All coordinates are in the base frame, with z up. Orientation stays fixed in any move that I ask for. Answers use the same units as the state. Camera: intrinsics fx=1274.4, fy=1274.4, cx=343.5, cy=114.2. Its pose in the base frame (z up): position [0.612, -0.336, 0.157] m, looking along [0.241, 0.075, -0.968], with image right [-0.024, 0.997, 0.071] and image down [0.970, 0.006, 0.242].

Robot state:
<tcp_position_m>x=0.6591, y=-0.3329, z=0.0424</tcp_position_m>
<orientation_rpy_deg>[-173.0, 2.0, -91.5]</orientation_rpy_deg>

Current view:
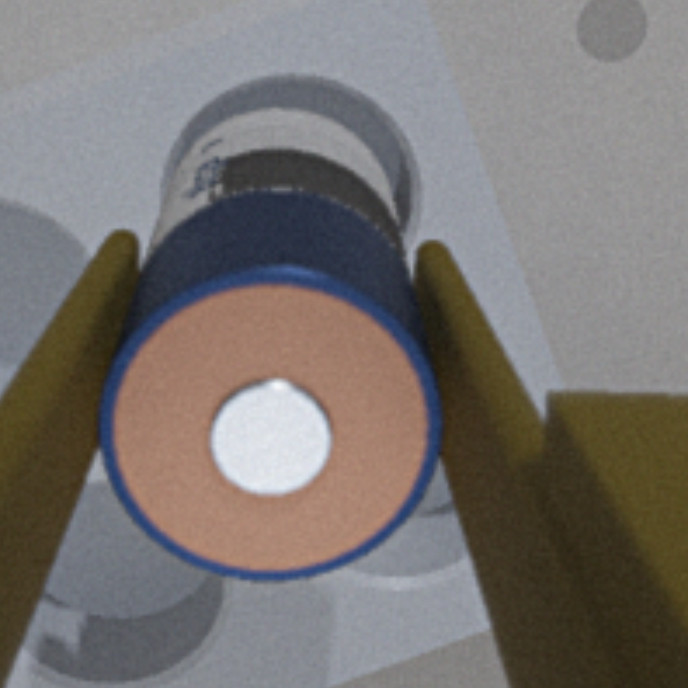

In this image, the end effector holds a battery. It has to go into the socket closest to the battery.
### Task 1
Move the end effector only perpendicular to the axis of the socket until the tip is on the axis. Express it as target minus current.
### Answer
x=-0.0005, y=0.0015, z=0.0000
